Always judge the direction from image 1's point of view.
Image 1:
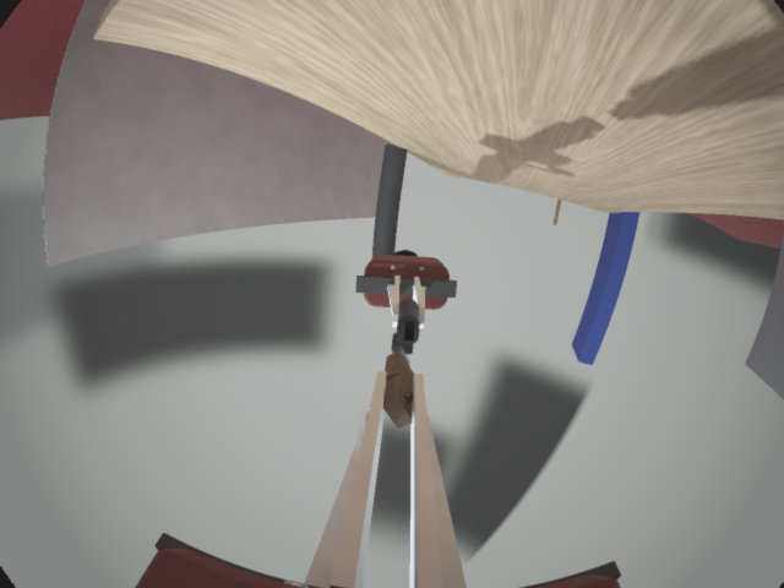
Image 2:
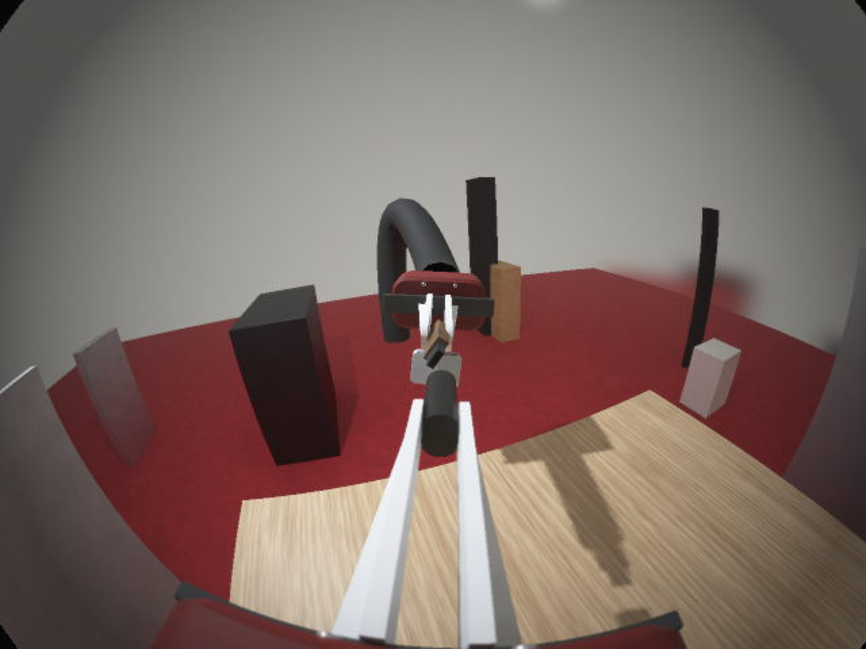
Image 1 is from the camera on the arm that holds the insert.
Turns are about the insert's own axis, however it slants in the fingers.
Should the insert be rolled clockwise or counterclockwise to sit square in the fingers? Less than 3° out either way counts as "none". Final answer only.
Clockwise

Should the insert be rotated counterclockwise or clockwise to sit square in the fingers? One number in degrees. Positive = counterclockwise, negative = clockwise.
-31

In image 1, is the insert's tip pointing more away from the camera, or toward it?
Away
